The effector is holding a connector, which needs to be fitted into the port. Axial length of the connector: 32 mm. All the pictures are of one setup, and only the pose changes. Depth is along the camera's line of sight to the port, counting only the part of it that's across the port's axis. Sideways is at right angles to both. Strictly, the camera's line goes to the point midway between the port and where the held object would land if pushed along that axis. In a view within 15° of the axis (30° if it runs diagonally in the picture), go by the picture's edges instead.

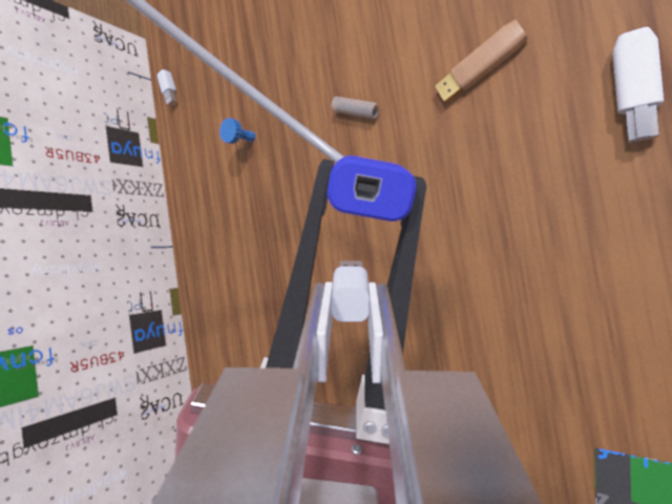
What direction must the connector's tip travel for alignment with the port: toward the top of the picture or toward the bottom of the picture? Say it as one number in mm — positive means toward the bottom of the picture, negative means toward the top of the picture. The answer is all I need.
-29.9
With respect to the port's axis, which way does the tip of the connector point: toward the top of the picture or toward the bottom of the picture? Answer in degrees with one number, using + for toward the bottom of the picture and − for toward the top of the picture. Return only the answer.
0
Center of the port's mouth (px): (366, 188)

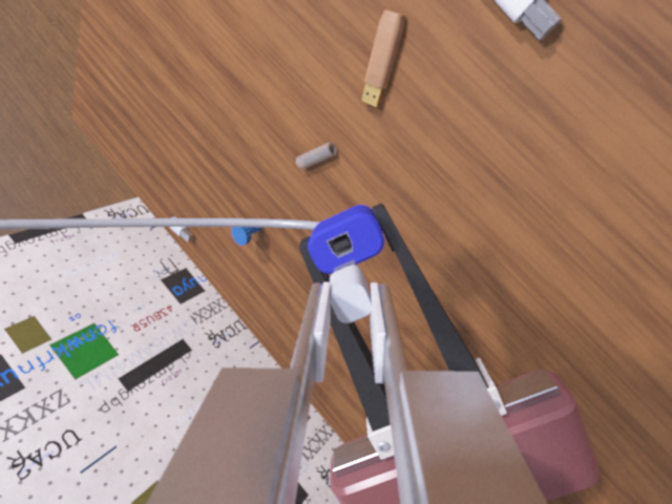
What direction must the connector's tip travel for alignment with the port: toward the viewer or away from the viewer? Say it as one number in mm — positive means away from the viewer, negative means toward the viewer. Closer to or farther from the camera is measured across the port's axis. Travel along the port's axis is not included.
-5.6
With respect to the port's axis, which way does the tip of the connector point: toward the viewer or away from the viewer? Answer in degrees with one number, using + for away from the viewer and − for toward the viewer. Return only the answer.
+2
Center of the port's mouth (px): (341, 245)

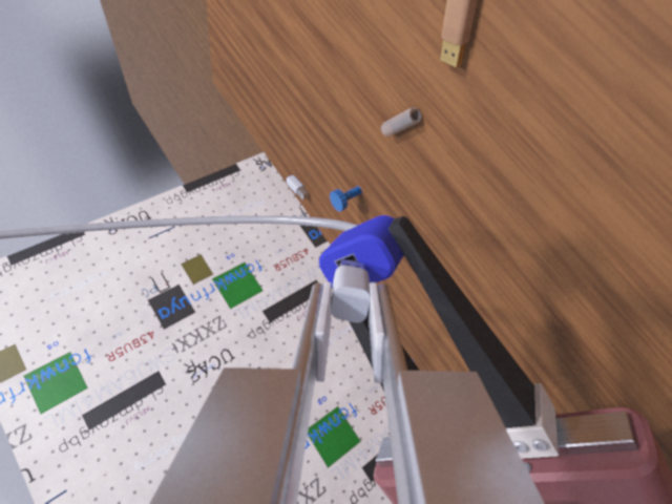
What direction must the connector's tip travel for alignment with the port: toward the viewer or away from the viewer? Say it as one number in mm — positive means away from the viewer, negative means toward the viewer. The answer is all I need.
+1.5
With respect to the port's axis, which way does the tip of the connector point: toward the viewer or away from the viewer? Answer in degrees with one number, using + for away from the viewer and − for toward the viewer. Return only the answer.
+21
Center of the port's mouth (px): (349, 266)

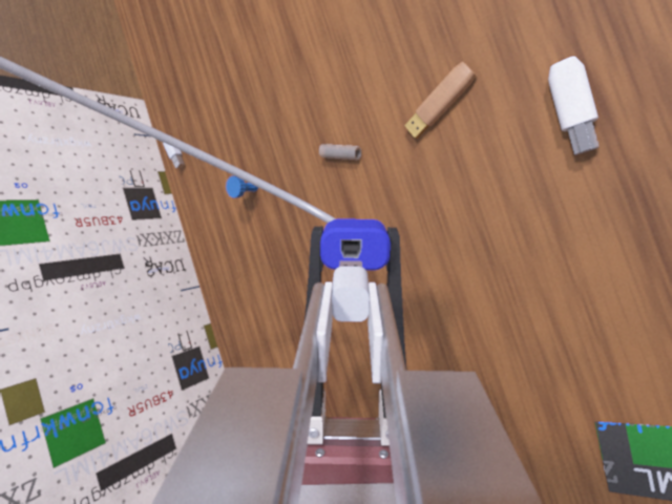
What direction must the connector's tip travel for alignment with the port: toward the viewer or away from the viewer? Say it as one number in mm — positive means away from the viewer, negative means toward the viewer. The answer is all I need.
0.0
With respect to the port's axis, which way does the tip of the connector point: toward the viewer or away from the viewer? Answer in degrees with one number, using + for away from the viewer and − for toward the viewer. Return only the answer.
0
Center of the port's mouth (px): (351, 248)

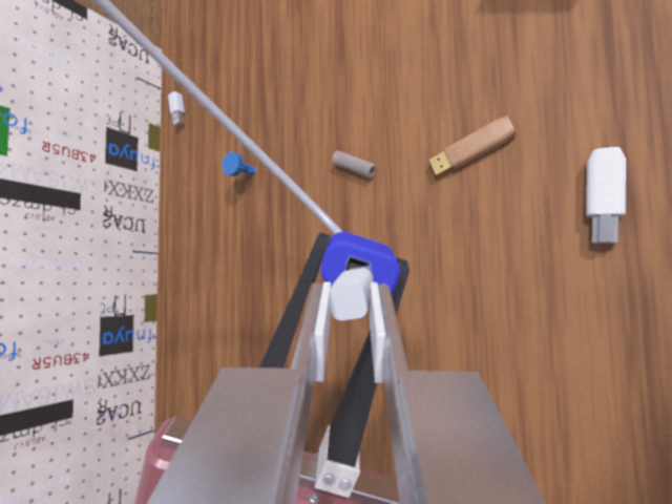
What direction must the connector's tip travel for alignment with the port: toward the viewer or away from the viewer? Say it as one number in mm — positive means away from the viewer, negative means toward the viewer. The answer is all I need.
-0.8
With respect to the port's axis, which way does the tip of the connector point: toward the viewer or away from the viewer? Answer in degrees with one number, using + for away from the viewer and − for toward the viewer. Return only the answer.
+4
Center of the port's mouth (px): (356, 269)

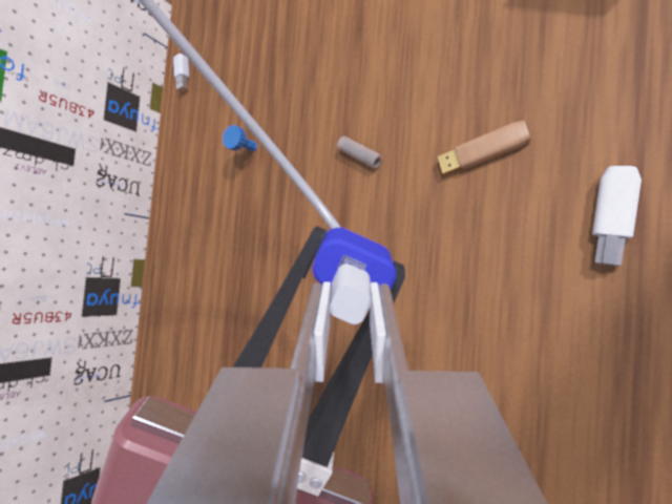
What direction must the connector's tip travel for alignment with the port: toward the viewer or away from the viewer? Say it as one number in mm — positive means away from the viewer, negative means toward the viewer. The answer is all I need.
-0.1
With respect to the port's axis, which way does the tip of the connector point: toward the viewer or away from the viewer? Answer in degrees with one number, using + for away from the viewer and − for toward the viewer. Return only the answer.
0
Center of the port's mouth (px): (350, 269)

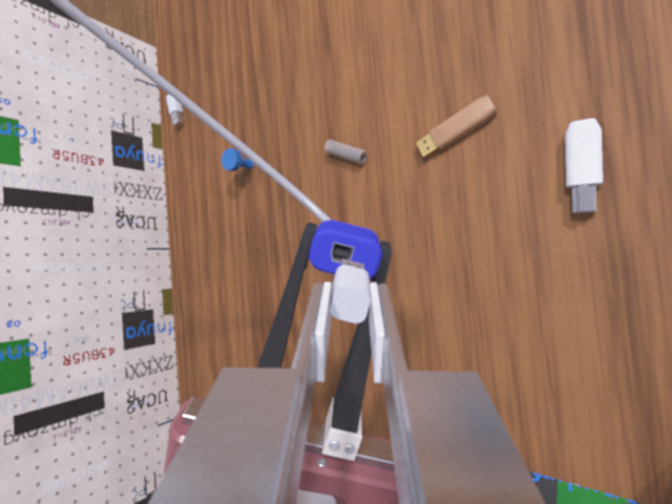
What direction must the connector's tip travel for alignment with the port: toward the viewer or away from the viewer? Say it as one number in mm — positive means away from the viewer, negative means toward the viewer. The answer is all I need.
+1.0
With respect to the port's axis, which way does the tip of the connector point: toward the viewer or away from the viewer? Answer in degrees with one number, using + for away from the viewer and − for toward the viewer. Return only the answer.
0
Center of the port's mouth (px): (341, 253)

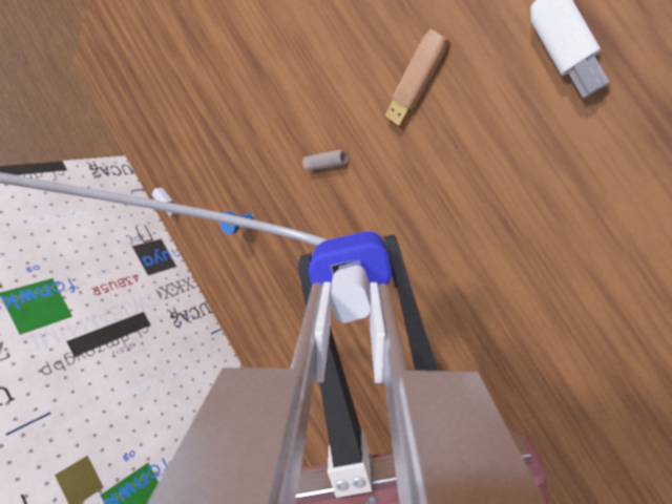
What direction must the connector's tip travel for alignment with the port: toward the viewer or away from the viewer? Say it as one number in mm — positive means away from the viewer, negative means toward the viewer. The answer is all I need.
+0.8
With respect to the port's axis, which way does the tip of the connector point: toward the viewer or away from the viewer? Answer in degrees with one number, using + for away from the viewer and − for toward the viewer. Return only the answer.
+2
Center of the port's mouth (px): (344, 273)
